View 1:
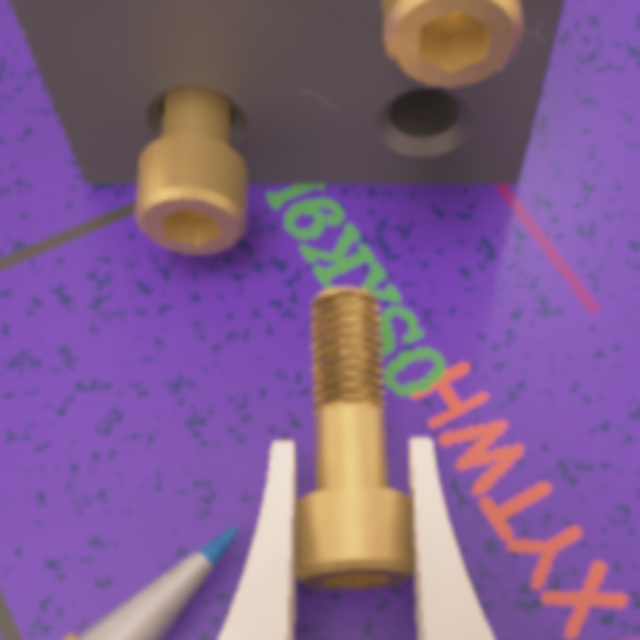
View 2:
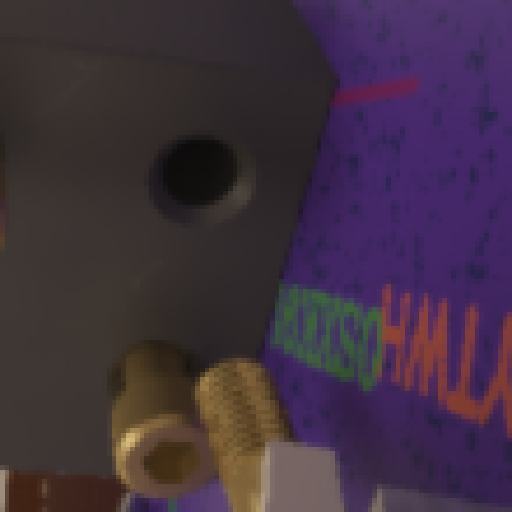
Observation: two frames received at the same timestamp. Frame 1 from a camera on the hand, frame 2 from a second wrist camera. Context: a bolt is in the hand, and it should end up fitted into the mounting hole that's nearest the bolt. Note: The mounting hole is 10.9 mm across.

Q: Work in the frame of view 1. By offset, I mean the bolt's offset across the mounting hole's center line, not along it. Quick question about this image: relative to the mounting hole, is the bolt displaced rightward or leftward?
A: It's displaced leftward.
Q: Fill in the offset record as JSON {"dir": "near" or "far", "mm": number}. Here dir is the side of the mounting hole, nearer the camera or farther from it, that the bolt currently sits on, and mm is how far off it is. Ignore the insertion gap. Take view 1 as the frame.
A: {"dir": "far", "mm": 1.7}
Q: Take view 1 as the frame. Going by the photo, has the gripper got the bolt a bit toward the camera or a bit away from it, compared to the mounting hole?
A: A bit away from the camera, 1.7 mm.
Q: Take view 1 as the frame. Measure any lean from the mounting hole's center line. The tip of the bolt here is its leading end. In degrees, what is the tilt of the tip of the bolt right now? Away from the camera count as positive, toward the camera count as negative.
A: -3°
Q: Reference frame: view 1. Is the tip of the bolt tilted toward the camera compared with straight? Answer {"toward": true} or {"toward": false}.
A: {"toward": true}
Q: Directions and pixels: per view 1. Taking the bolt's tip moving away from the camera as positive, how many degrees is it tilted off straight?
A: -3°
